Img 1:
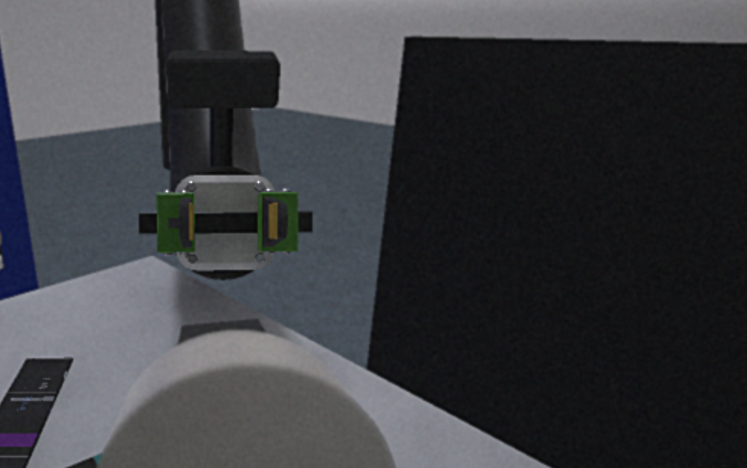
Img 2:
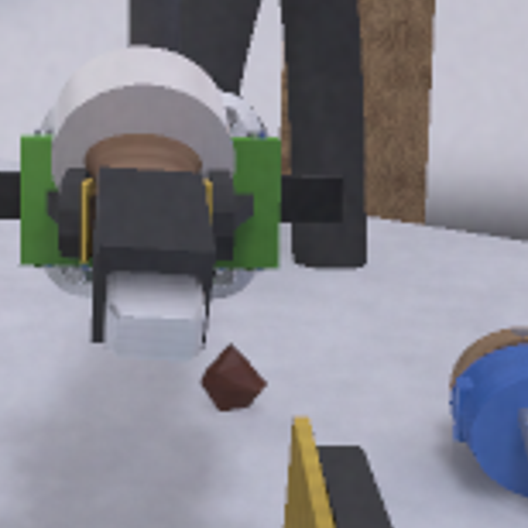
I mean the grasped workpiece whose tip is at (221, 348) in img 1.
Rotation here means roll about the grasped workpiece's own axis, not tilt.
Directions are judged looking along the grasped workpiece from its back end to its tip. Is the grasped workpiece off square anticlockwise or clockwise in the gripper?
Anticlockwise

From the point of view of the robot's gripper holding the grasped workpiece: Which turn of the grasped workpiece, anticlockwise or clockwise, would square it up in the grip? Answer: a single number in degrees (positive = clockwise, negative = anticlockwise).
5

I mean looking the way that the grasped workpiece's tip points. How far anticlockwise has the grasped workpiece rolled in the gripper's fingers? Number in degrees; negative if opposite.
5
